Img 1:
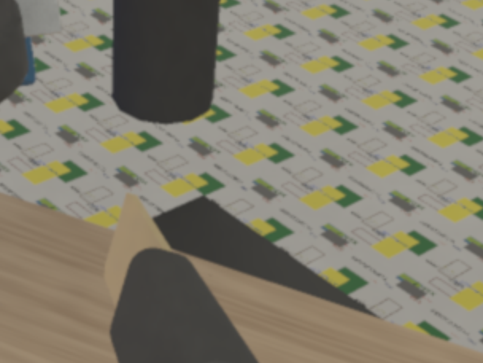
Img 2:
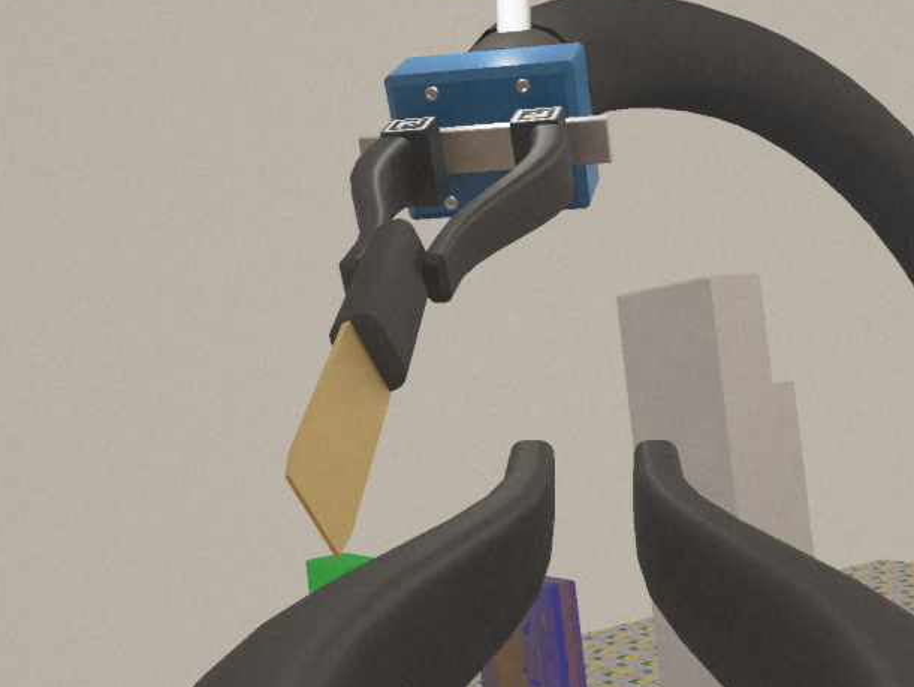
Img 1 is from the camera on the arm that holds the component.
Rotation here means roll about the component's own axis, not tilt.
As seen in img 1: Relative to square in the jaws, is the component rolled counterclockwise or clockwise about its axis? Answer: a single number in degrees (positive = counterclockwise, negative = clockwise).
-17
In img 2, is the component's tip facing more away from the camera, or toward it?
toward
